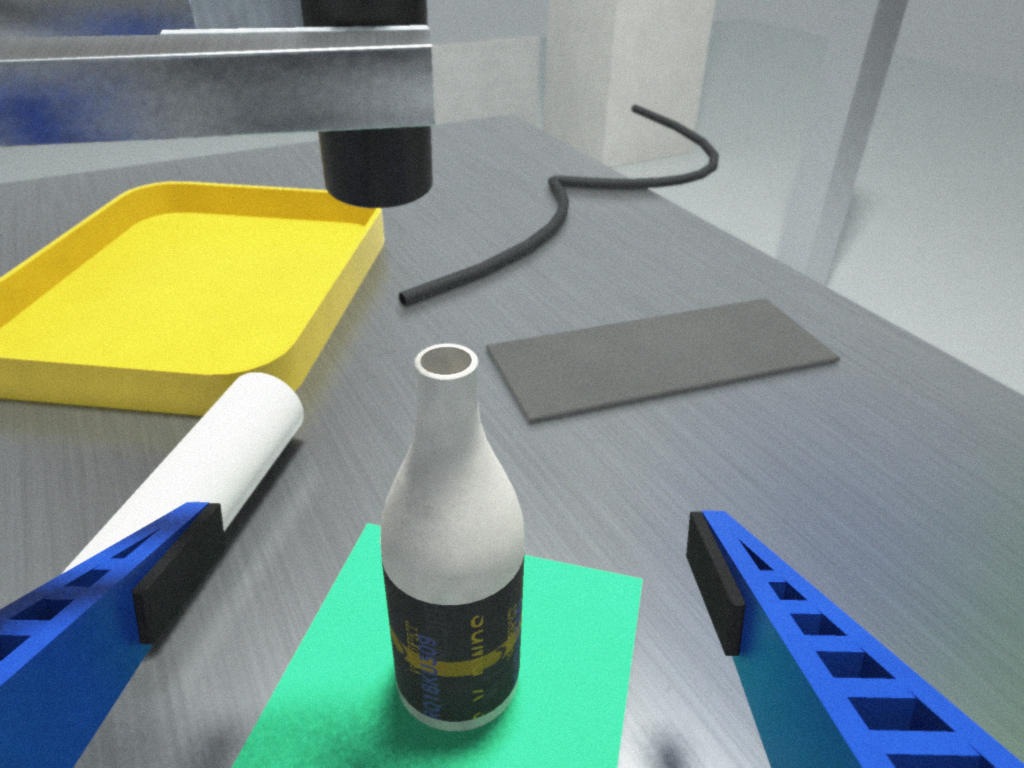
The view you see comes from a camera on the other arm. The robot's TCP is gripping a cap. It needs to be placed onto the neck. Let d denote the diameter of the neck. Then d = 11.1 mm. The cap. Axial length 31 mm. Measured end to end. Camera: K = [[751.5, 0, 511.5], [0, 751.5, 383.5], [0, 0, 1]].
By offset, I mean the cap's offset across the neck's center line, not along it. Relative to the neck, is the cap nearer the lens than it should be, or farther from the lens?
Nearer
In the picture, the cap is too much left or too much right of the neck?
Too much left
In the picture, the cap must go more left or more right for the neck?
More right
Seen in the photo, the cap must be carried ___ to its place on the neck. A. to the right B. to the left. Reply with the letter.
A
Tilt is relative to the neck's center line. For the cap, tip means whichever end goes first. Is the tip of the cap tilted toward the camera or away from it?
away
